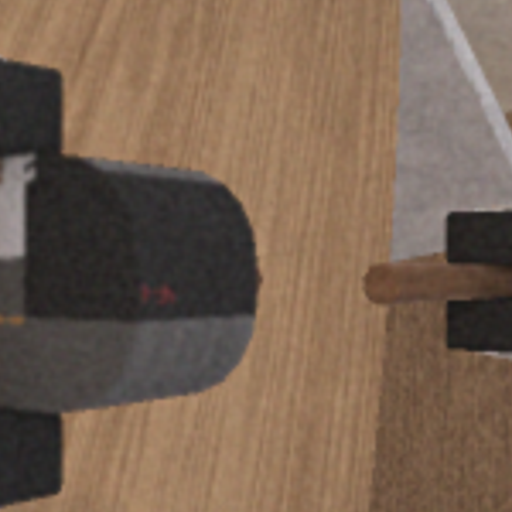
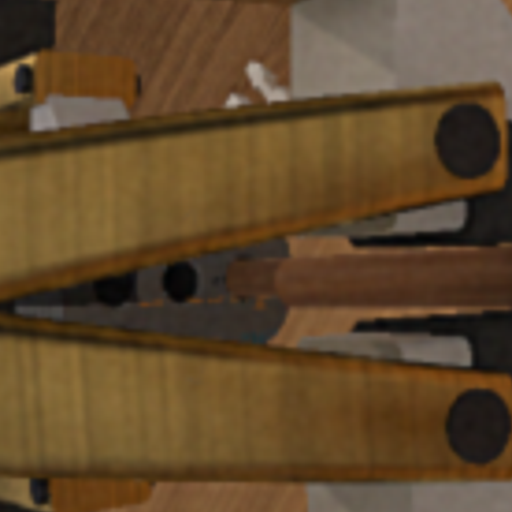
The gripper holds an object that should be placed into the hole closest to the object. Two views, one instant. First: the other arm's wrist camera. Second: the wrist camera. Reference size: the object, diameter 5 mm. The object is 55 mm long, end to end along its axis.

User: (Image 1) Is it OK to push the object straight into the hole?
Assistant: Yes. It's lined up and straight, so push it straight in.
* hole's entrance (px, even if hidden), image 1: [180, 284]
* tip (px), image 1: [380, 284]
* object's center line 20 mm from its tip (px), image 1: [444, 282]
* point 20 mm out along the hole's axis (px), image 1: [295, 282]
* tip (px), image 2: [293, 282]
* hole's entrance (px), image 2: [115, 284]
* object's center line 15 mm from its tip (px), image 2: [386, 279]
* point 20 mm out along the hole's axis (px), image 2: [192, 281]
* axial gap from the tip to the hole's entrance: 40.2 mm
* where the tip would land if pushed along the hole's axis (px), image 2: [115, 287]
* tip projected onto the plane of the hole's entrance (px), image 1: [180, 289]
